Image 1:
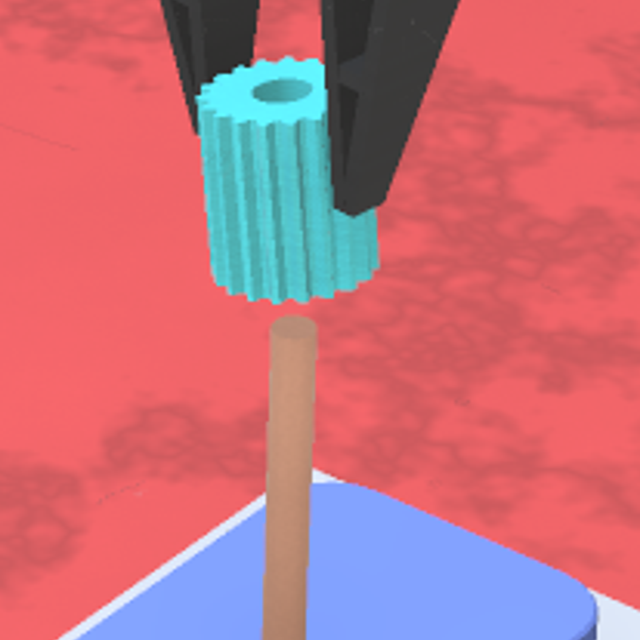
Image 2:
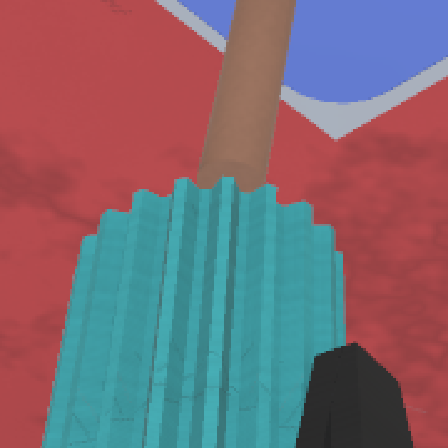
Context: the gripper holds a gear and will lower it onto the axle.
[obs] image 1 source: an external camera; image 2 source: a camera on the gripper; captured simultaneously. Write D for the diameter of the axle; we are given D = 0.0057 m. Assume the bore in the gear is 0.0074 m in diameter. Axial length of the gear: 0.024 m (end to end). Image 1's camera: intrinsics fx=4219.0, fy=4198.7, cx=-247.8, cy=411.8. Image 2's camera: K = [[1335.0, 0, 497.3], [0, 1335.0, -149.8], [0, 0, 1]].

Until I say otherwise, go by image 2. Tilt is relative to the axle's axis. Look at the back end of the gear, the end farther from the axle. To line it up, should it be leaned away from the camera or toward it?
Away

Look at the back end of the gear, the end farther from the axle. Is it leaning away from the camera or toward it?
Toward it

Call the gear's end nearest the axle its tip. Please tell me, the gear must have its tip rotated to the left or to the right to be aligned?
To the right.
